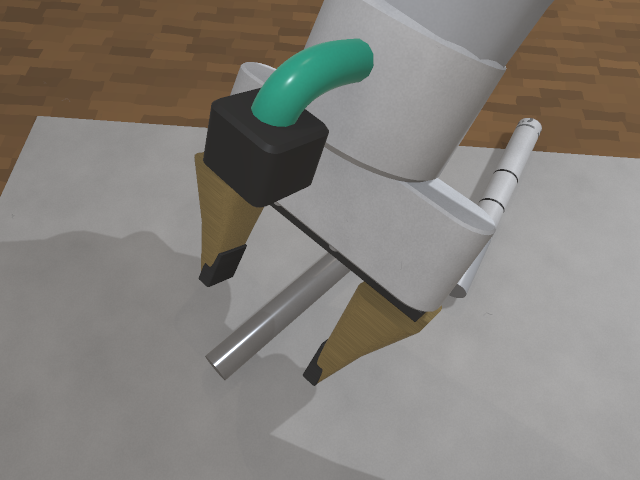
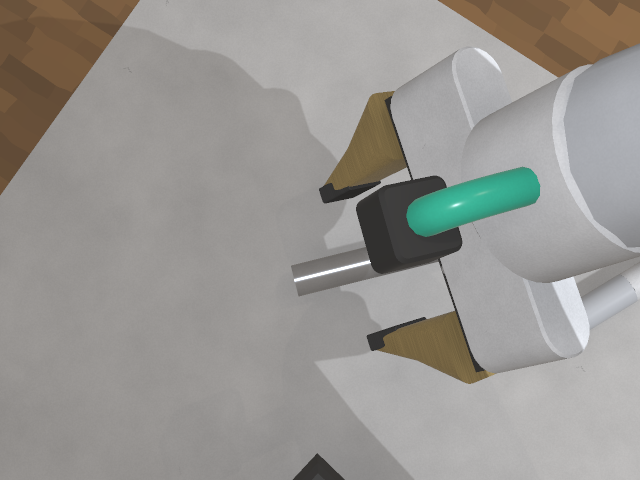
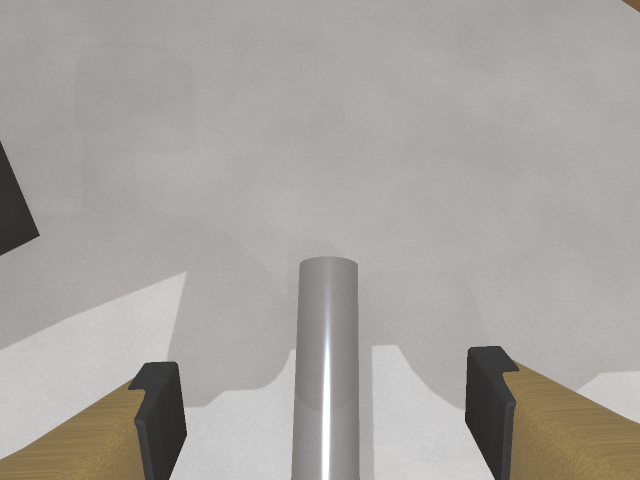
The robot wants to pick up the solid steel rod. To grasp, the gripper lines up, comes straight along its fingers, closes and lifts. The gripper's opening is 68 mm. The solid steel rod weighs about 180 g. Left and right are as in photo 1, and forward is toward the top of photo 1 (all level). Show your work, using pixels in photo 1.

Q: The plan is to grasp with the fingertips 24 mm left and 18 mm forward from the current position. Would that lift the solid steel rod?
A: Open fingertips: (180, 252) and (266, 330)
Their height above the table: 13 mm
Way in: a finger hits the solid steel rod at (285, 312).
Answer: No.
